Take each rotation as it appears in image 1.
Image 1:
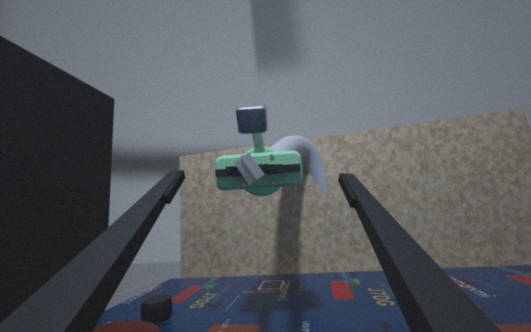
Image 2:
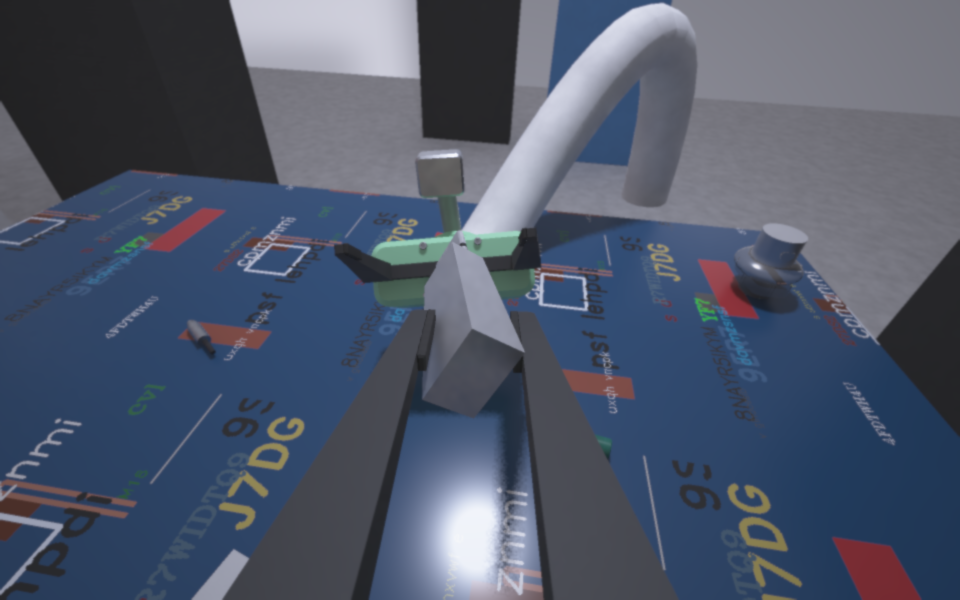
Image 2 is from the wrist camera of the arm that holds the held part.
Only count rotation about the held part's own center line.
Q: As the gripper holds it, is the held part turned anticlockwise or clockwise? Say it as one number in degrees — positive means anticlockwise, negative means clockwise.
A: 32

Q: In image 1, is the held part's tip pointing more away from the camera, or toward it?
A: toward
